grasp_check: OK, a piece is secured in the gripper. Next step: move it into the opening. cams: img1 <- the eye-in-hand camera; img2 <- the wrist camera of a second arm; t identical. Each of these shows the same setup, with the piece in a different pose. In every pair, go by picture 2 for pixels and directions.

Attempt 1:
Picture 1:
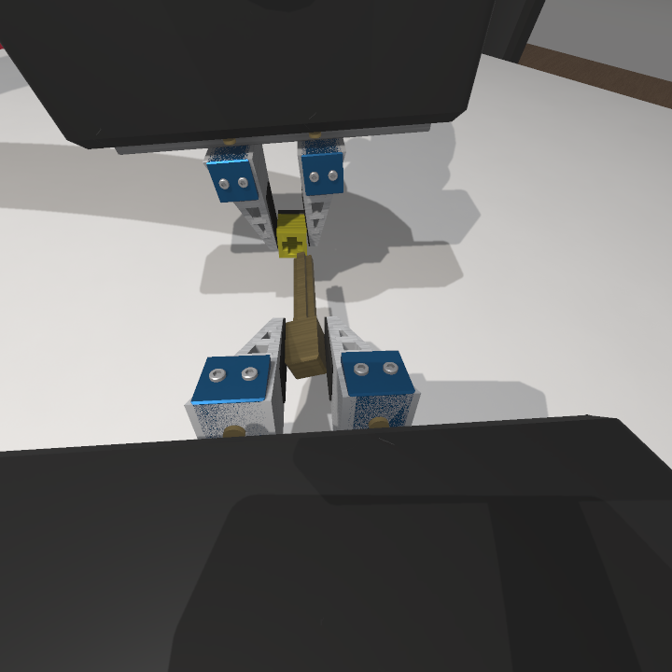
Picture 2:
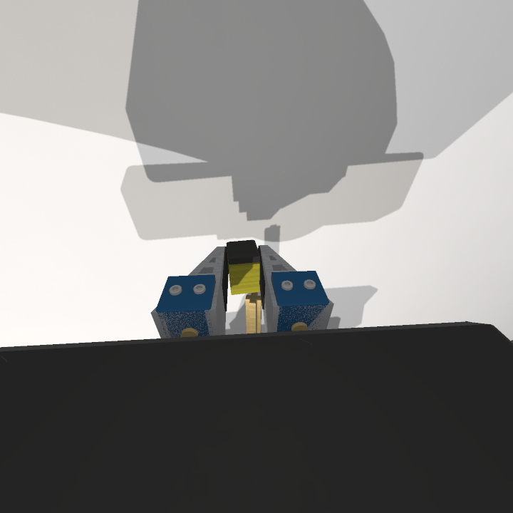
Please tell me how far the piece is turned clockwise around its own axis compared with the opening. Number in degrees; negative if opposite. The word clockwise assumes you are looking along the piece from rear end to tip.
-17
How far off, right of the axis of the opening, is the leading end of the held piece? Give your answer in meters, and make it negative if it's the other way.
+0.006
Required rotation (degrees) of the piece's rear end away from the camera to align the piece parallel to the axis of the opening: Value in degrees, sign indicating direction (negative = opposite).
0
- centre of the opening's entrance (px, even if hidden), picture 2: (243, 284)

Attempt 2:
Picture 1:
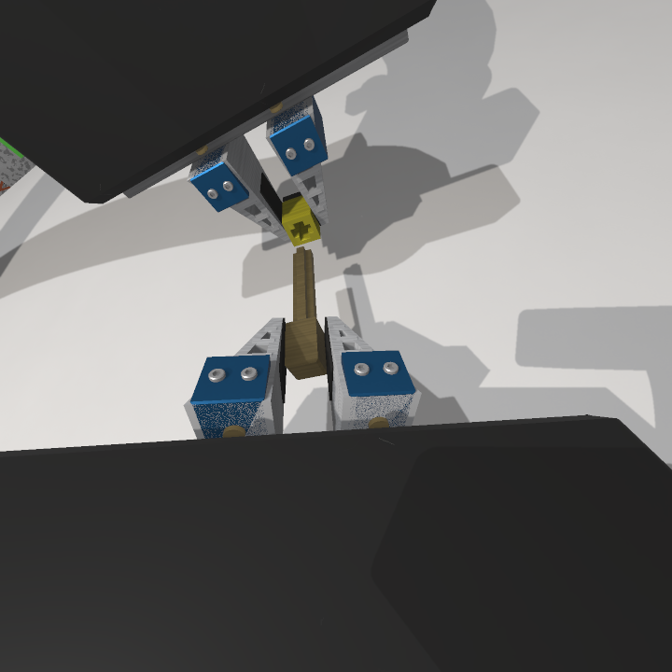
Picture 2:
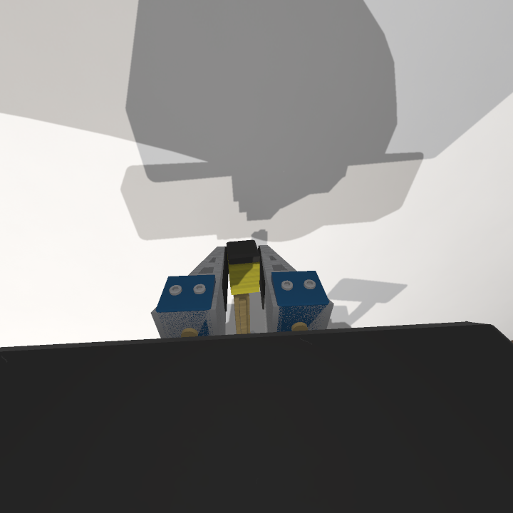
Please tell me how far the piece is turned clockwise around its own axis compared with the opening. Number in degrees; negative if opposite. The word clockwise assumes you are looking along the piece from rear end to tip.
+3
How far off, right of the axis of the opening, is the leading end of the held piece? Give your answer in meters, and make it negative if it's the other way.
-0.002
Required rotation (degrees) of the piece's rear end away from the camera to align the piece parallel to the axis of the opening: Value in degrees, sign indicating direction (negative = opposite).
0
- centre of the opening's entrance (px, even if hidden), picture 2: (243, 284)

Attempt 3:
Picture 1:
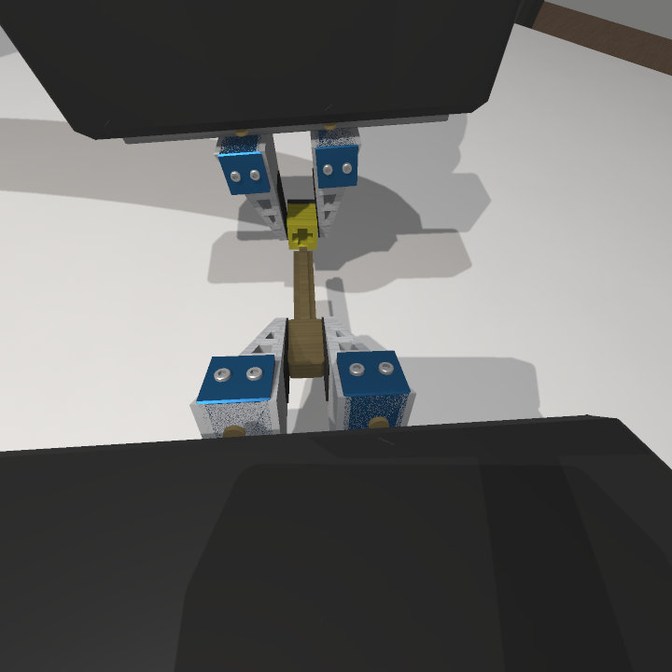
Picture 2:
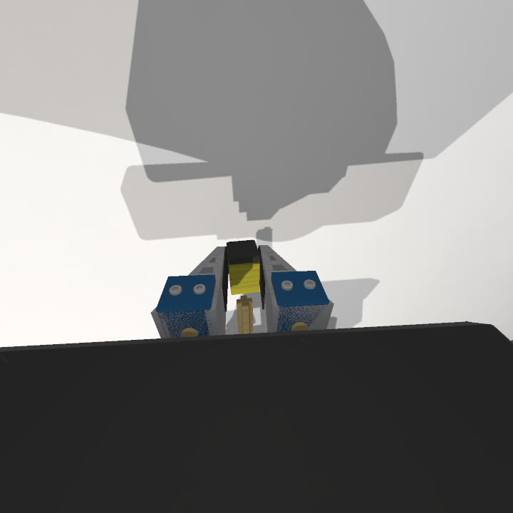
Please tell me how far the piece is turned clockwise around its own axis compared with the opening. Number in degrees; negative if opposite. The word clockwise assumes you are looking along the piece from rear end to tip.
0
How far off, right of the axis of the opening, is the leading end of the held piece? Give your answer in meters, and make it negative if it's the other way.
0.000
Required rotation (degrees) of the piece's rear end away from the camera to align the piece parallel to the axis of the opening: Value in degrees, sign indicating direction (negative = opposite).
0
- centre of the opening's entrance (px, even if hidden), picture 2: (243, 284)

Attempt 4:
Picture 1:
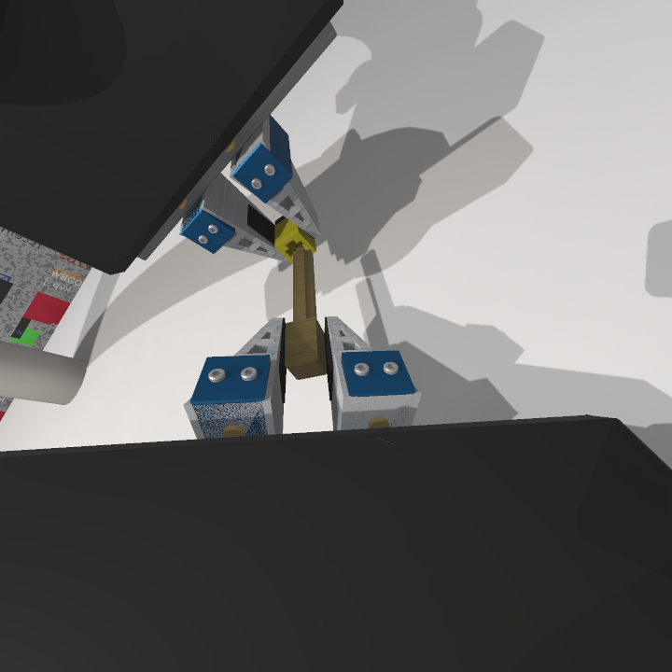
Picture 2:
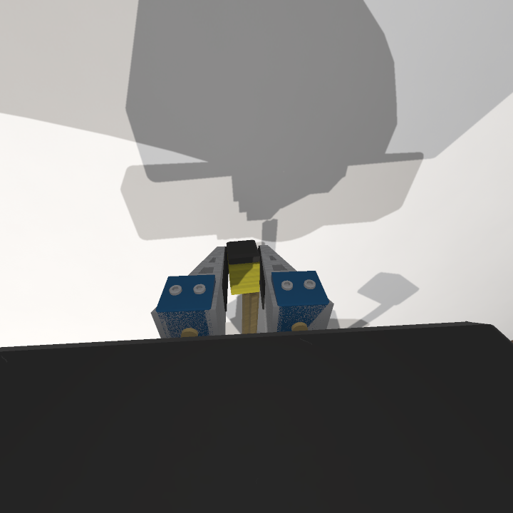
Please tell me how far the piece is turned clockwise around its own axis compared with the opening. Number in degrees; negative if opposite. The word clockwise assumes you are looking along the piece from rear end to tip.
+19
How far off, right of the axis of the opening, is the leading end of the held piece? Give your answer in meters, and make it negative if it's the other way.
+0.004
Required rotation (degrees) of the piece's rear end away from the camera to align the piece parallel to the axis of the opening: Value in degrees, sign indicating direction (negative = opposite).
0
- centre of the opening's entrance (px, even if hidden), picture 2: (243, 284)
